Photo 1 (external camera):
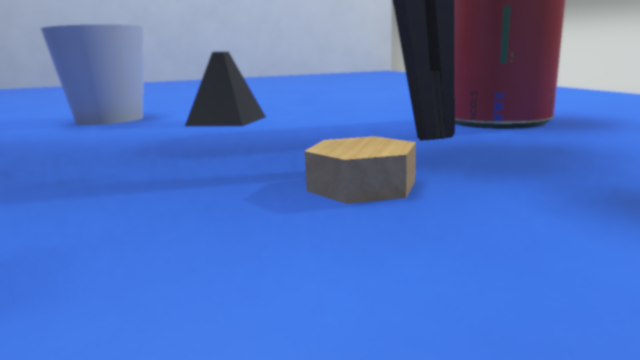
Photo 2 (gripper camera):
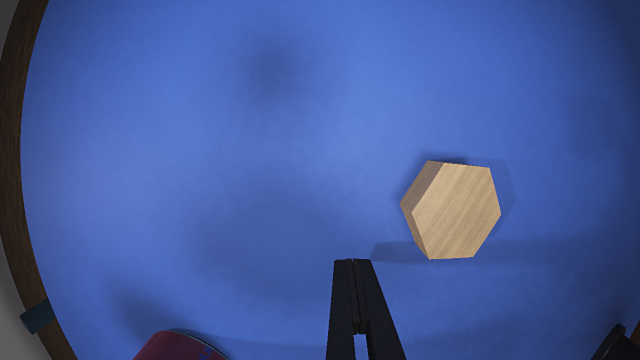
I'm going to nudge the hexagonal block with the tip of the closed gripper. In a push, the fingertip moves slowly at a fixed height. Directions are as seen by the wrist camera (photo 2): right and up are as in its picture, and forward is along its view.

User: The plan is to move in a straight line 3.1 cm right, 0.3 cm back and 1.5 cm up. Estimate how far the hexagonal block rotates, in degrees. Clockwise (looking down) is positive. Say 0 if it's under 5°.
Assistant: 0

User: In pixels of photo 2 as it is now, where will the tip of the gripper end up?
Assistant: (432, 225)

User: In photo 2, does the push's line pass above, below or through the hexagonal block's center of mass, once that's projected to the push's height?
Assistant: Through it
